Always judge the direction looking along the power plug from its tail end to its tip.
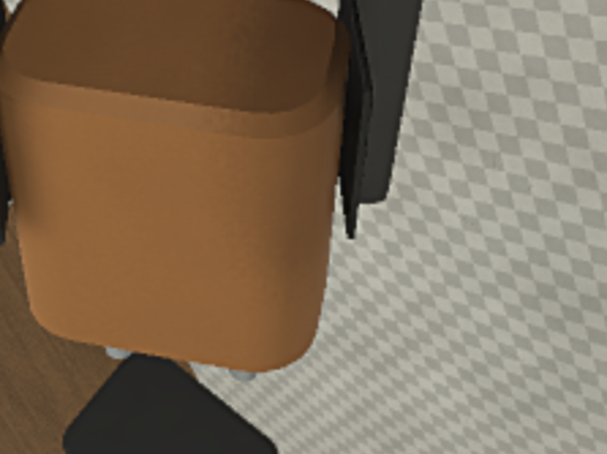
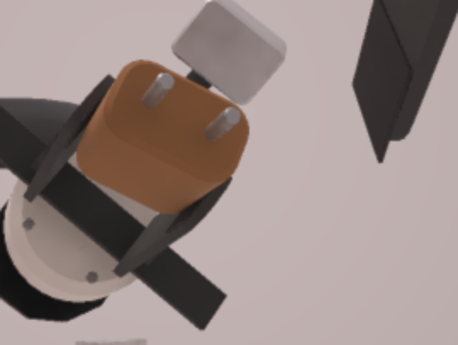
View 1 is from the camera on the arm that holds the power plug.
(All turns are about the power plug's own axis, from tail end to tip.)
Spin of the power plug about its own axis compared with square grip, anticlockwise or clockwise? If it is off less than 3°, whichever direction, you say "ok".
Clockwise
